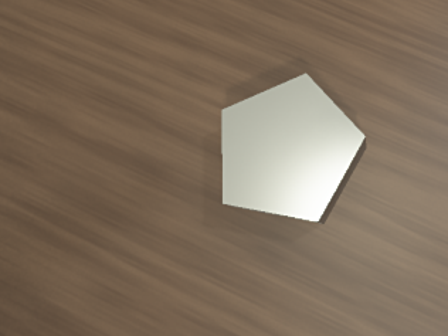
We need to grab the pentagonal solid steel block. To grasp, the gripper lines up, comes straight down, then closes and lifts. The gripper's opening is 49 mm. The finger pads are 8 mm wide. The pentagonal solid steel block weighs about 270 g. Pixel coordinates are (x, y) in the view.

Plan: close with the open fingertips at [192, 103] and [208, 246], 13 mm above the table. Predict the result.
The fingers miss it, and close on air.
